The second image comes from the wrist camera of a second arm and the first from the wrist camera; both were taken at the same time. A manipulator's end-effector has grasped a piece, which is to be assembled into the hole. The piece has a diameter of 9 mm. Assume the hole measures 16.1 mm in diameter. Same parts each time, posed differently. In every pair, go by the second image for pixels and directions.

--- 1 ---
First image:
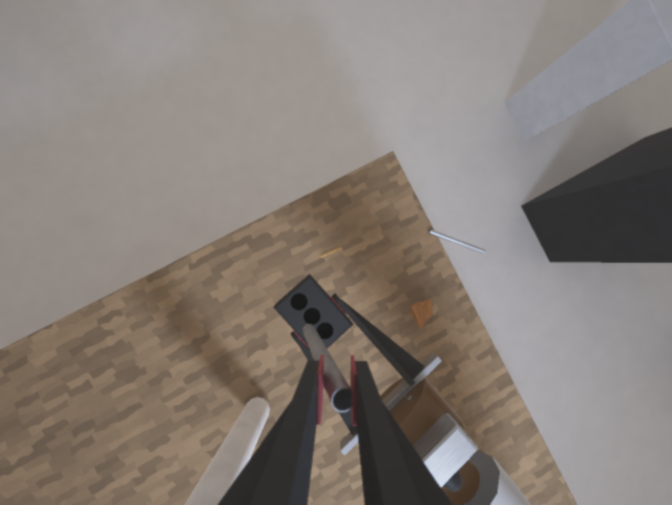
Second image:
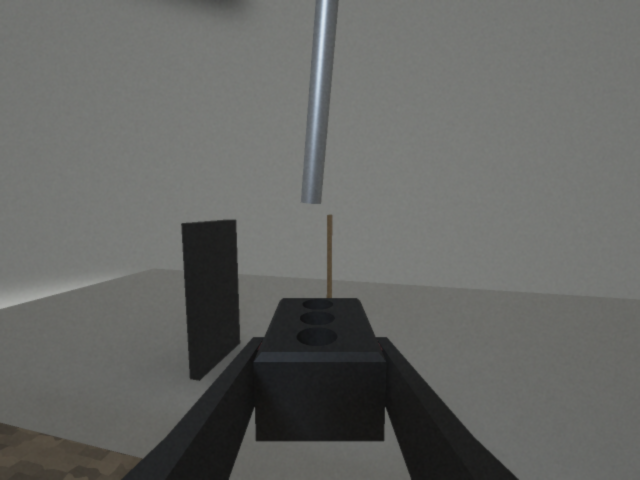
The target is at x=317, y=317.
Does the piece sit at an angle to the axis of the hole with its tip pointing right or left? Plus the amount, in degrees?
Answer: 4.9° left
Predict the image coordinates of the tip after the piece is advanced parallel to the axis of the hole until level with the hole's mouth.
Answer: x=311, y=316

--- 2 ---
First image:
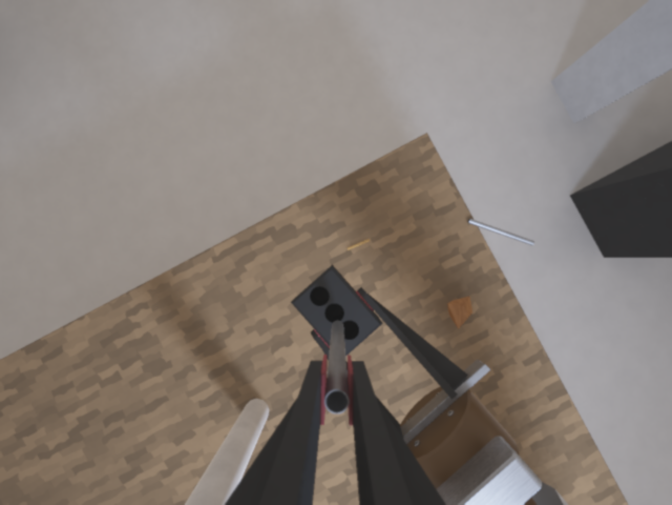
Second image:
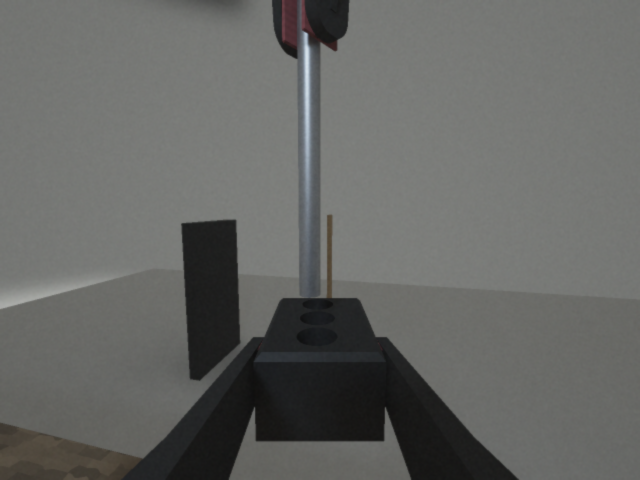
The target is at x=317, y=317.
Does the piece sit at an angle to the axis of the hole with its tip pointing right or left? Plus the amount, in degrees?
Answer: 0.0°
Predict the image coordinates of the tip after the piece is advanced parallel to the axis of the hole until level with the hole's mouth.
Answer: x=310, y=324

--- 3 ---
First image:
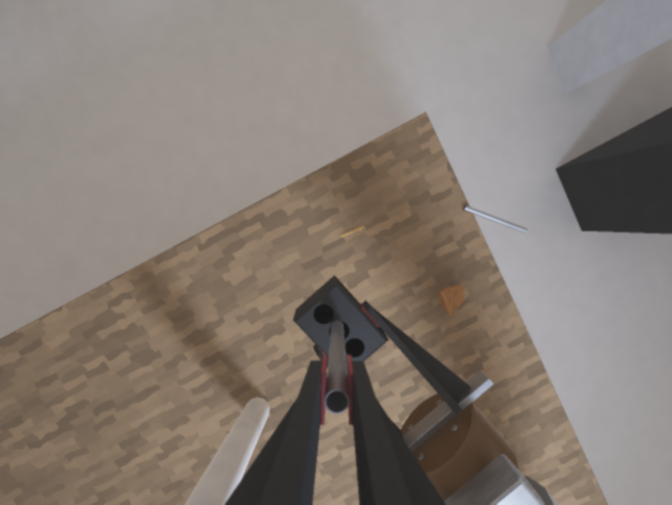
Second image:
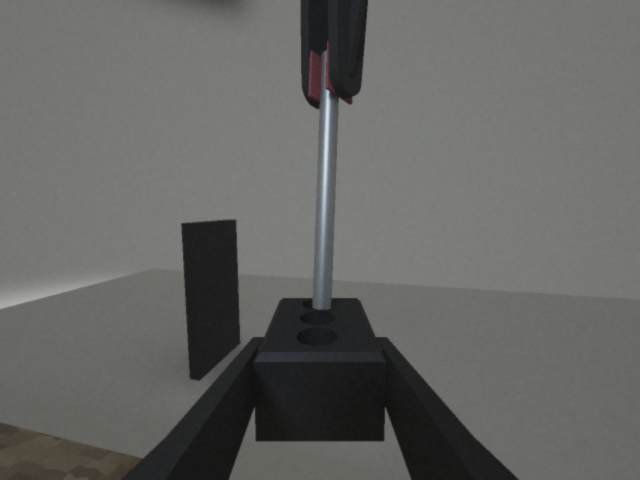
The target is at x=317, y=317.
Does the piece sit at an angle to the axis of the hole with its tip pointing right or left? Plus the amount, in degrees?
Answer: 2.1° left
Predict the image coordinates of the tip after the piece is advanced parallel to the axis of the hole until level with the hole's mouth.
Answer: x=321, y=313

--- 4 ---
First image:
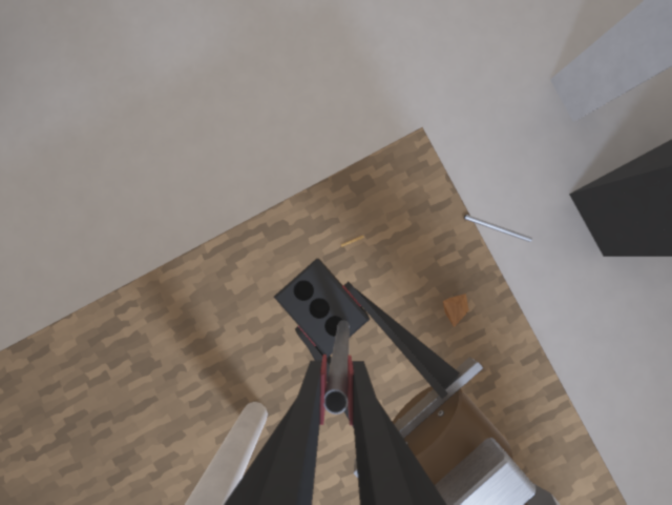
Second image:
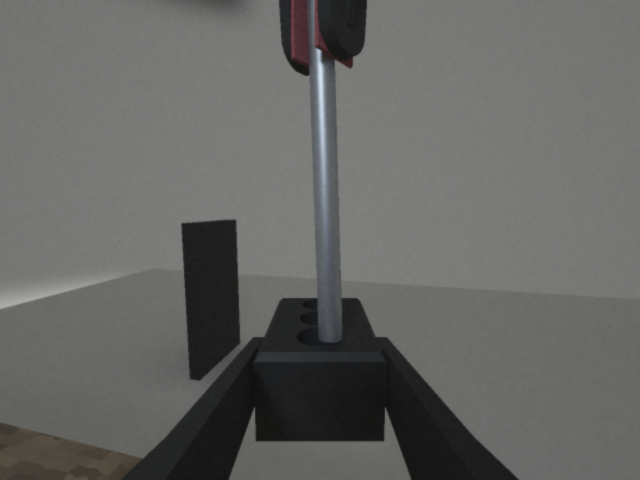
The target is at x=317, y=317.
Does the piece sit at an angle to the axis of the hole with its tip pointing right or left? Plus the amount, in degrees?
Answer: 2.0° right
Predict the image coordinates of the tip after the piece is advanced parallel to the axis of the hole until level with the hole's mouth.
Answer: x=330, y=340

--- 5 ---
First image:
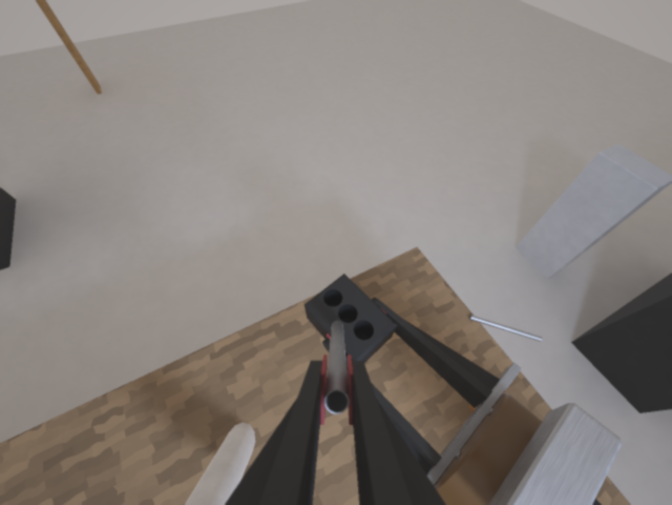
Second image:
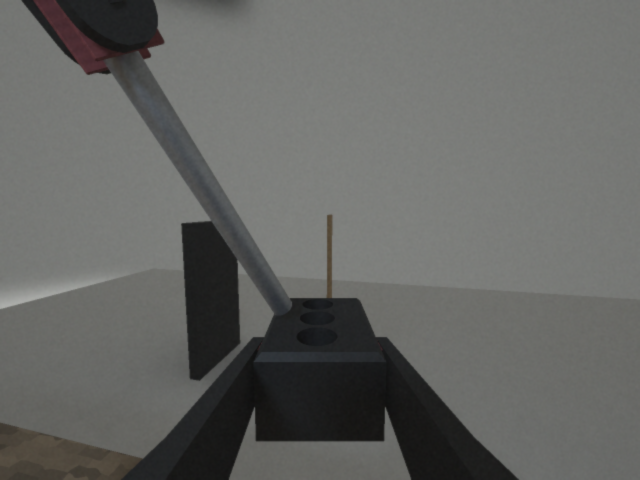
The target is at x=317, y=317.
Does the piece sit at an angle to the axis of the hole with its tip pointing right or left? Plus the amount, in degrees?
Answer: 23.1° right
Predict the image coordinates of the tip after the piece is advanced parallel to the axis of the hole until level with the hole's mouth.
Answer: x=283, y=321

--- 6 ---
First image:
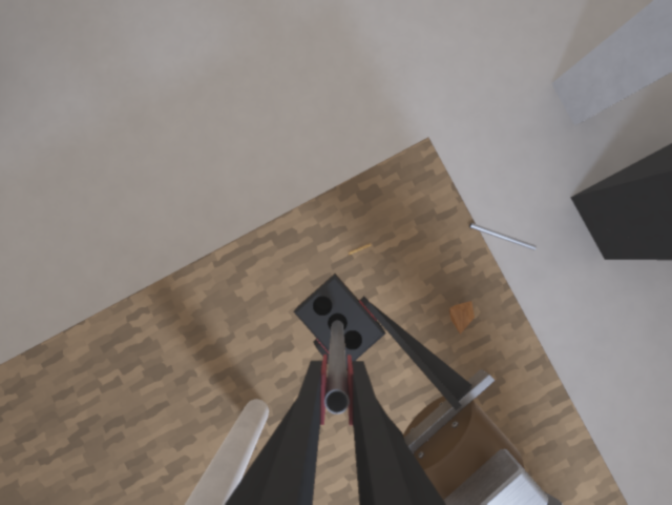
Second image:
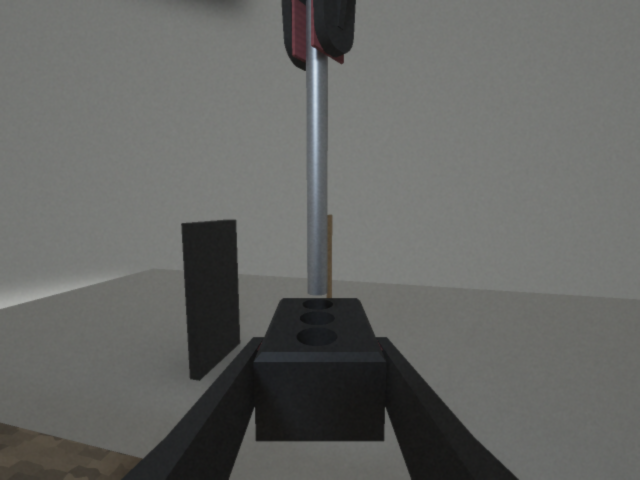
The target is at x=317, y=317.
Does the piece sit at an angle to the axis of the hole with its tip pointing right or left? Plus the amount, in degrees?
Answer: 0.0°
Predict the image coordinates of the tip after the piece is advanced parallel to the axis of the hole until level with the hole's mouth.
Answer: x=317, y=317
